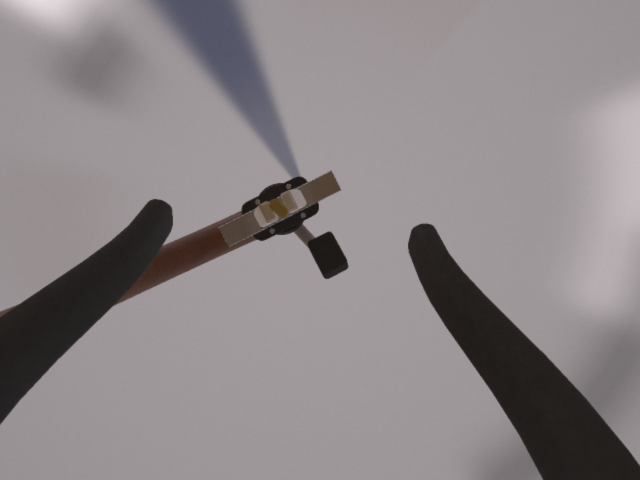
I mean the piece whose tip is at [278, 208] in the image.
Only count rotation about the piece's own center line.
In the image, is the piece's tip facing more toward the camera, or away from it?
Toward
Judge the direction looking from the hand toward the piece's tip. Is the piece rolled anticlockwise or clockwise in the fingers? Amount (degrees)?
19° clockwise
